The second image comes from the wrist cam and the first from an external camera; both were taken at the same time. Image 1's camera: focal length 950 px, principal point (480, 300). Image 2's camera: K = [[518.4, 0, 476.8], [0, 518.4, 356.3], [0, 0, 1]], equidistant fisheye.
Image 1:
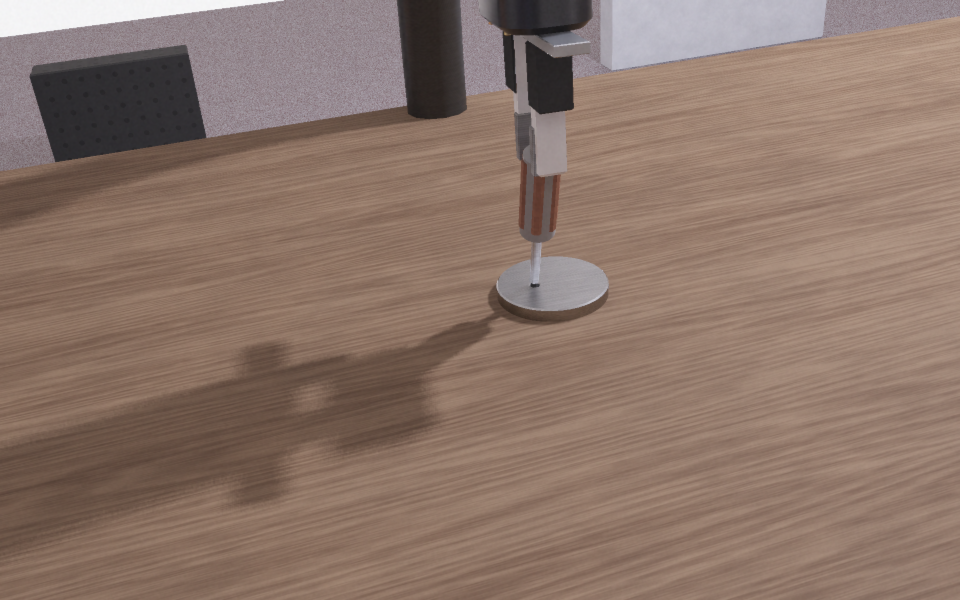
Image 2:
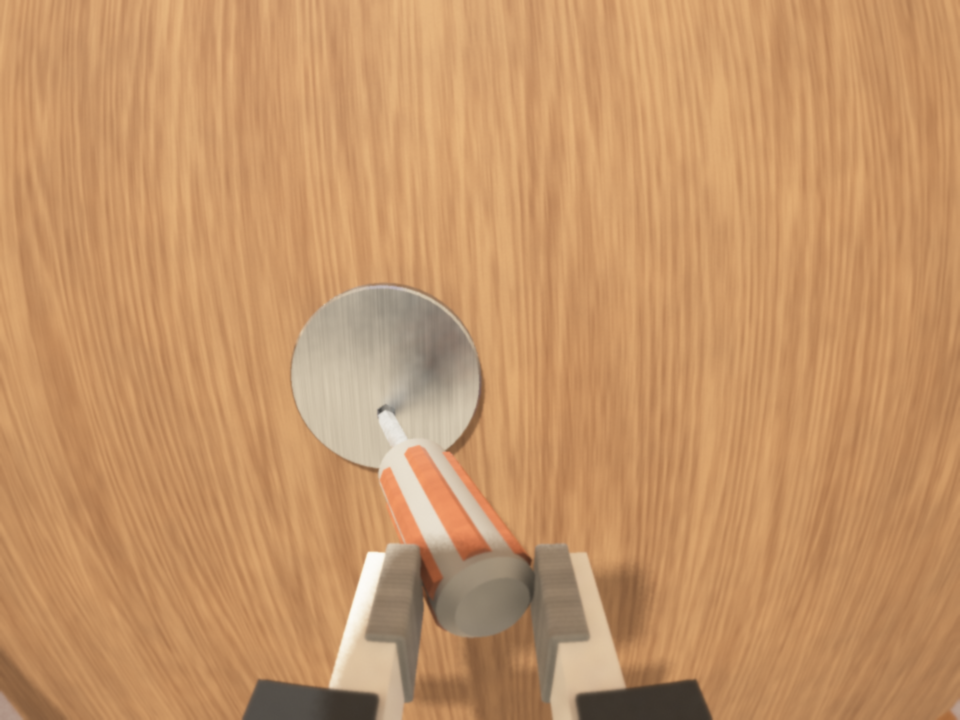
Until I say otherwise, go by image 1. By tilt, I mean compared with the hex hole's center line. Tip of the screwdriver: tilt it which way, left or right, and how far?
4° to the right

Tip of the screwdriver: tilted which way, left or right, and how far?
4° to the left

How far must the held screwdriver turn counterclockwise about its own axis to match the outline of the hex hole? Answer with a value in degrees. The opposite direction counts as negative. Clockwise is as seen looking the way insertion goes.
0

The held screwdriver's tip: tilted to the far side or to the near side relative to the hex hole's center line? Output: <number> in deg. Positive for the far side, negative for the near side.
17

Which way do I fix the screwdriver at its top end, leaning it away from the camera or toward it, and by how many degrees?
Away from the camera, 17°
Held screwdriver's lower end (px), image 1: (534, 281)
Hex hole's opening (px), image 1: (534, 284)
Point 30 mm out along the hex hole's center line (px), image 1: (532, 243)
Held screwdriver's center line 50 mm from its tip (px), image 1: (537, 223)
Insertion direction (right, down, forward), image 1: [0.06, 0.87, 0.49]
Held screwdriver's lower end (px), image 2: (385, 417)
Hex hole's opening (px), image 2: (386, 413)
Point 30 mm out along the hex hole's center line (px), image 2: (376, 448)
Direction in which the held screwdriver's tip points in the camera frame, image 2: [-0.35, -0.26, 0.90]
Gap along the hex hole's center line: 2.9 mm
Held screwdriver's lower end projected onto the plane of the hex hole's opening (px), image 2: (386, 414)
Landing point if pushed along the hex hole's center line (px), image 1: (534, 285)
